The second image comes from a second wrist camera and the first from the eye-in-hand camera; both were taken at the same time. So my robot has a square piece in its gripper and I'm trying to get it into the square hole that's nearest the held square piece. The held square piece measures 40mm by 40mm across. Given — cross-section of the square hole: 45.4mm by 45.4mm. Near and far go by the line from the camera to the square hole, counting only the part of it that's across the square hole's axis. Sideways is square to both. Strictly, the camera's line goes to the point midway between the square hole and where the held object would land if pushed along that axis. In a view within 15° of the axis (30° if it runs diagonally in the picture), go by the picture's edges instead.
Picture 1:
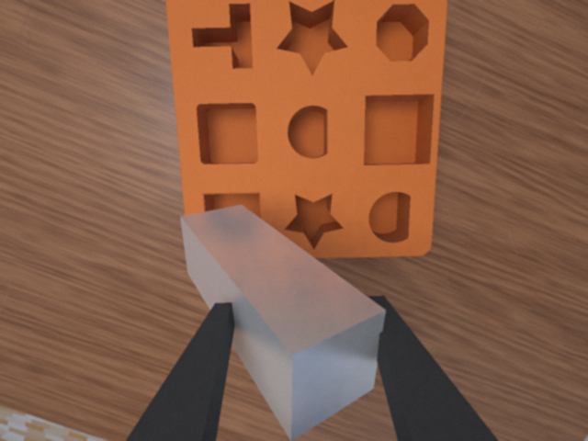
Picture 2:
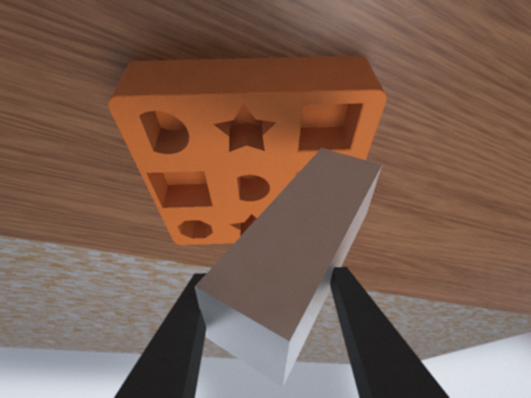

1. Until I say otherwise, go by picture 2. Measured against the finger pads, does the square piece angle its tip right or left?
right
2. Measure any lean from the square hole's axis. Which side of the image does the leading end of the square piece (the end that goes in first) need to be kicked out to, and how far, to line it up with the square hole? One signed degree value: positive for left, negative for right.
25°
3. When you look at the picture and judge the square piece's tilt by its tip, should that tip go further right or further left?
The tip should go further left.
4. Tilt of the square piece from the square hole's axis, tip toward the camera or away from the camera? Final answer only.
away
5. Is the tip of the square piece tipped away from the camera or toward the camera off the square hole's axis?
away
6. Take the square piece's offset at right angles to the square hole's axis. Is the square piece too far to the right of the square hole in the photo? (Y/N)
Y
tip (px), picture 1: (214, 238)
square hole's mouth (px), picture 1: (232, 221)
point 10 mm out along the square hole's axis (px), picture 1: (230, 223)
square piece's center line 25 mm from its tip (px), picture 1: (229, 254)
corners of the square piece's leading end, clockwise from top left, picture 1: (180, 216), (241, 204), (244, 257), (187, 273)
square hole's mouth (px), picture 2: (328, 129)
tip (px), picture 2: (344, 181)
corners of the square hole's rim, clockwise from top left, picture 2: (303, 105), (363, 104), (350, 150), (298, 151)
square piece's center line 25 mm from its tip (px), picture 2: (331, 200)
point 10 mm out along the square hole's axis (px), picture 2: (330, 137)
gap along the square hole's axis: 57 mm
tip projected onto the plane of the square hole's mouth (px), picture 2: (330, 129)
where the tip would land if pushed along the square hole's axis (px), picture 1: (231, 221)
